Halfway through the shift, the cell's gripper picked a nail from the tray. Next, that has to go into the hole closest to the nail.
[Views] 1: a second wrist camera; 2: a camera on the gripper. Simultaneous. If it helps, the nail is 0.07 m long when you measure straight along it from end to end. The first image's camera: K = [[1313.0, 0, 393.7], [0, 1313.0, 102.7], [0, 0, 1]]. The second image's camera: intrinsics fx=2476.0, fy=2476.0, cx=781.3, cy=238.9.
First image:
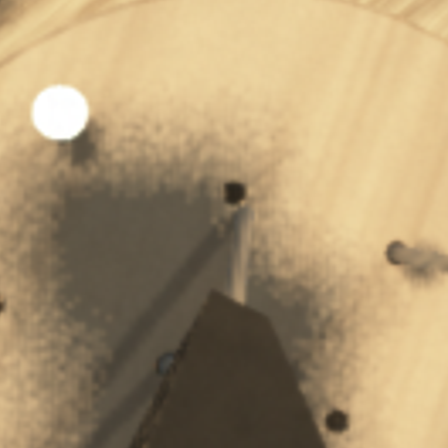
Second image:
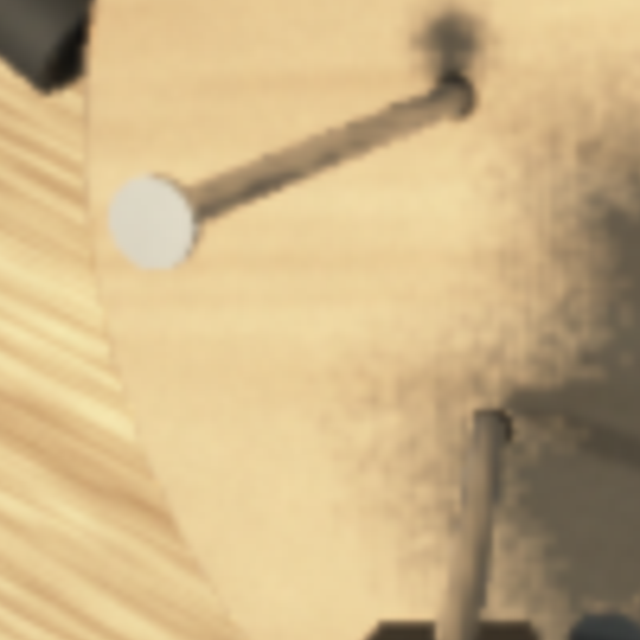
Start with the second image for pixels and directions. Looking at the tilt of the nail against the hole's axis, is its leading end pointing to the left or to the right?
Left

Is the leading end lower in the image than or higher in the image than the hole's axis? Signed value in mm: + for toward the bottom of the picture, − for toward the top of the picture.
-2.2

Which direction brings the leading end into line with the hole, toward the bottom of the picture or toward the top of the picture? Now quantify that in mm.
Down, 2.2 mm

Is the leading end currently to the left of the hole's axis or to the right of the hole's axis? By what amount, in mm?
Right, 1.0 mm

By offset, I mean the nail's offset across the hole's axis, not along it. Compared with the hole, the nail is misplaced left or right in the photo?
Right
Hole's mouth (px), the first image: [234, 192]
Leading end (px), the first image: [246, 205]
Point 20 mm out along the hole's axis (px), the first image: [252, 193]
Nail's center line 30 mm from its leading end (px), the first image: [236, 281]
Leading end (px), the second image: [491, 413]
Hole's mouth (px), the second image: [491, 430]
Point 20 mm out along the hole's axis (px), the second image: [384, 510]
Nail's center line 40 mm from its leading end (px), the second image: [463, 611]
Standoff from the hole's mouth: 2.4 mm
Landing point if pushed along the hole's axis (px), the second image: [502, 405]
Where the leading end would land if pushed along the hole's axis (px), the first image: [244, 205]
